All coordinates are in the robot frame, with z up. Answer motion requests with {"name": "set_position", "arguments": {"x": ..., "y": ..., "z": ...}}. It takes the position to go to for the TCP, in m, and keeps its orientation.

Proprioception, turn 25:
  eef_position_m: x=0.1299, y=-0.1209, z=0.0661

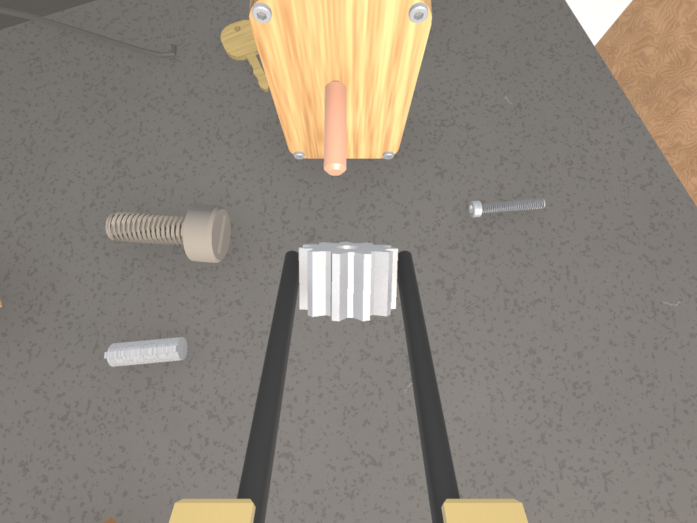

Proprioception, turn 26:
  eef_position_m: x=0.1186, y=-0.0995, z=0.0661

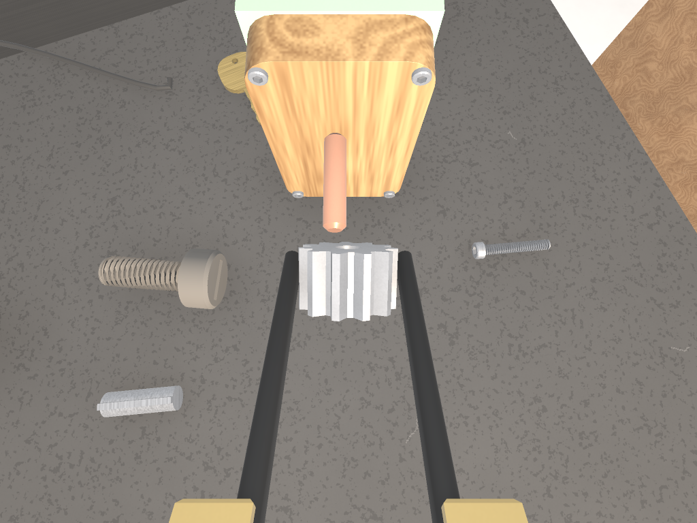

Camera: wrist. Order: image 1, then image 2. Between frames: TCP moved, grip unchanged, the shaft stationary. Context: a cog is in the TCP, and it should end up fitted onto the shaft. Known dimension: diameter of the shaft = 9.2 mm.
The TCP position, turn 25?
x=0.1299, y=-0.1209, z=0.0661

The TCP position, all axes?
x=0.1186, y=-0.0995, z=0.0661
